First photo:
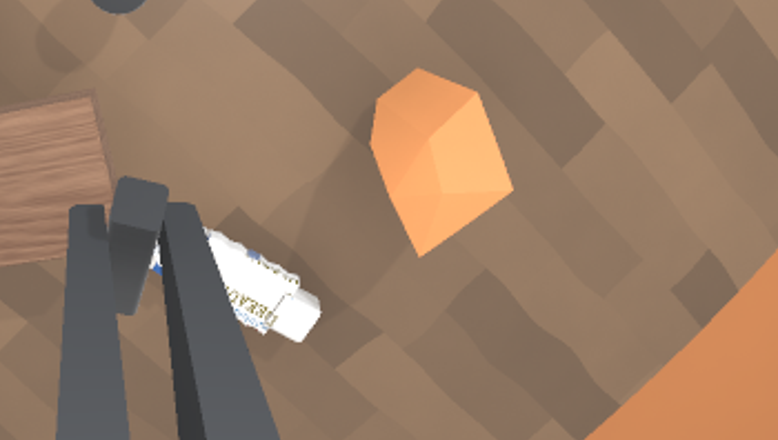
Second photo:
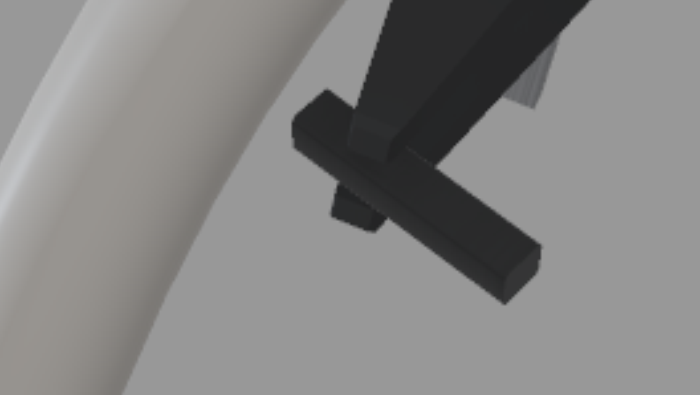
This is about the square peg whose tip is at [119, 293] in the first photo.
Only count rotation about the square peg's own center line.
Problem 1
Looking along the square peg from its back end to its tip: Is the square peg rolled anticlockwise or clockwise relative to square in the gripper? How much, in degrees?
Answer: clockwise, 16 deg
